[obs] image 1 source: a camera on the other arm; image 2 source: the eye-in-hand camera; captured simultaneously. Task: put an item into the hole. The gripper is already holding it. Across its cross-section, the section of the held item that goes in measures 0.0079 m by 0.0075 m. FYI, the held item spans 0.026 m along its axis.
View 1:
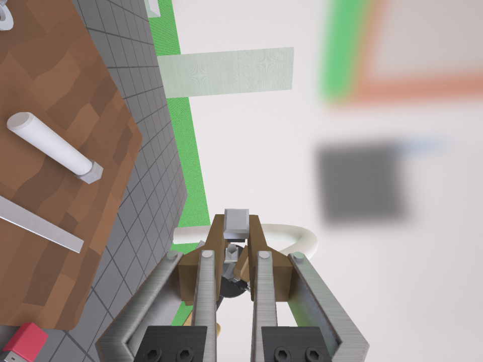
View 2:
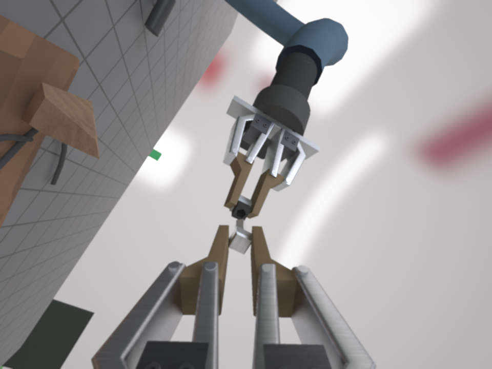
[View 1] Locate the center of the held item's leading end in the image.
[231, 248]

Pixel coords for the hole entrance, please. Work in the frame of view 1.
[236, 233]

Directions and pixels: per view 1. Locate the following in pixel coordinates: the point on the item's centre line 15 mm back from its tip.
[231, 253]

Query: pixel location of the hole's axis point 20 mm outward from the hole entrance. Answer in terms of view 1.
[236, 242]

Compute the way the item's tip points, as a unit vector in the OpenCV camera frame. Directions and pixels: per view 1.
[0.06, -0.55, -0.84]

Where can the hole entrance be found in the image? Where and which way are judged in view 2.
[241, 213]

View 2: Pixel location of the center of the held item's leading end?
[240, 223]

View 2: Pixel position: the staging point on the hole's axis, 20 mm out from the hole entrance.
[241, 225]

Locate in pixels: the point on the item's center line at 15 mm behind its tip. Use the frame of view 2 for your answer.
[240, 234]

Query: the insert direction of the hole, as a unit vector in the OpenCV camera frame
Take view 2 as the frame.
[-0.06, -0.29, 0.95]

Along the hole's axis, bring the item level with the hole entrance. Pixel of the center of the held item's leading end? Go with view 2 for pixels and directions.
[239, 209]

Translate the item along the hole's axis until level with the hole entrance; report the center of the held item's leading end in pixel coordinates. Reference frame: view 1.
[231, 237]

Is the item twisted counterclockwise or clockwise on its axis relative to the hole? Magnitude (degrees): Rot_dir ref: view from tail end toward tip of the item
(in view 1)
0 degrees

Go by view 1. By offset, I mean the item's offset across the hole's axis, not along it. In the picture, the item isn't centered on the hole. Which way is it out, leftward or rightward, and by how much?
Leftward, 3 mm

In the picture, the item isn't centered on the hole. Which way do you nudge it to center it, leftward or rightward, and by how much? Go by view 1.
Rightward, 3 mm

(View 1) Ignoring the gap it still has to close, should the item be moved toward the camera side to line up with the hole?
No

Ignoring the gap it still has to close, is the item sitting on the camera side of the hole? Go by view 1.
Yes

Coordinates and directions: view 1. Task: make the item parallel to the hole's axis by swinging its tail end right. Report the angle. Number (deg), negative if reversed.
+2

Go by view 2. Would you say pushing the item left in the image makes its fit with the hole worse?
Yes

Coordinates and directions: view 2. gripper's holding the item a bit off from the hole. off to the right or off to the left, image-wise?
to the left

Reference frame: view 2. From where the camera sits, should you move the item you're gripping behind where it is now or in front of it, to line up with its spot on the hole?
Behind

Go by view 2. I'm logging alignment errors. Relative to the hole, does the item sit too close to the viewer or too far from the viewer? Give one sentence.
It sits too close to the viewer.
